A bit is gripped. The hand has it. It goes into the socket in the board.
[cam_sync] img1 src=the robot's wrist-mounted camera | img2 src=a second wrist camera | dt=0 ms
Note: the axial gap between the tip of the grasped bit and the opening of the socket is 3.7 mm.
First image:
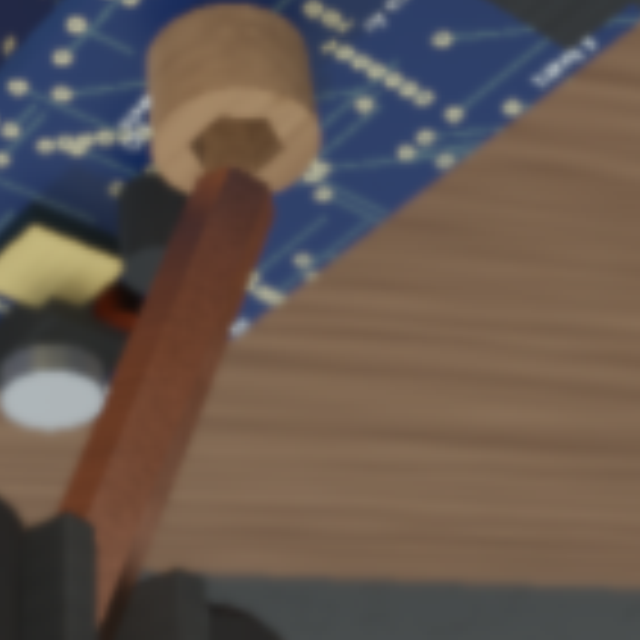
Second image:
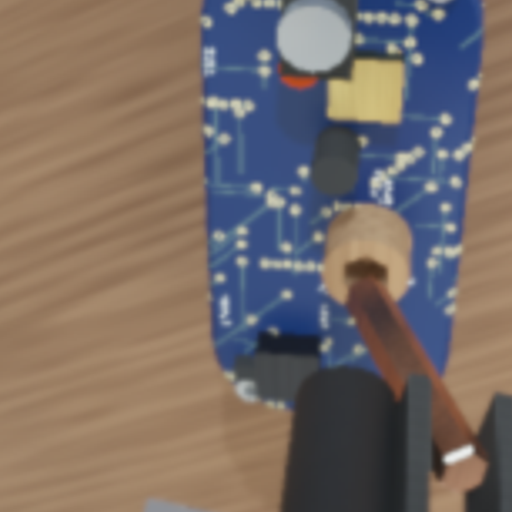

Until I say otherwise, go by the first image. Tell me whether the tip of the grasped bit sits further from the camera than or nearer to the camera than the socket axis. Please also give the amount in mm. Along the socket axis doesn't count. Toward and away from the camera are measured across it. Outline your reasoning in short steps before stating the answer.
The first image: tip at [238, 191], socket at [236, 146]
The second image: tip at [365, 294], socket at [365, 275]
Let g be the gap along the axis, d the offset away from the first image's camera, and s the offset to the right in the first image
s ≈ -0.2 mm
In the first image it looks 2.7 mm out along the axis: 0.75 g + 0.66 d = 2.7
In the second image it looks 2.2 mm out along the axis: 0.62 g - 0.56 d + 0.55 s = 2.2
Solving: g = 3.7 mm, d = -0.1 mm
Answer: Nearer, 0.1 mm

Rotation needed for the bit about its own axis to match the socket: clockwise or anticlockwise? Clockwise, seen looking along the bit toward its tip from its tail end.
Anticlockwise

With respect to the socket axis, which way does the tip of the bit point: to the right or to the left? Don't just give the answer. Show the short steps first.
Tip at [238, 191]
20 mm back along its center line: [132, 456]
If it were straight, that would be at [266, 475]
The difference has a component of 130.9 px to the left
At about 18.49 px/mm, that's 130.9 / 18.49 = 7.1 mm
Its tail end leans asin(7.1 / 20) = 21° that way, so its tip points to the right
Answer: Right
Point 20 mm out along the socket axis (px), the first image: [264, 417]
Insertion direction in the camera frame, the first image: [-0.02, -0.85, 0.52]
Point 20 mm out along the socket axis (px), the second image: [355, 392]
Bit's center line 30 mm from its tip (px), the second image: [443, 435]
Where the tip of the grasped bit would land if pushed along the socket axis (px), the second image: [367, 275]
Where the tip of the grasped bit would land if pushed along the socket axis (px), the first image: [233, 146]
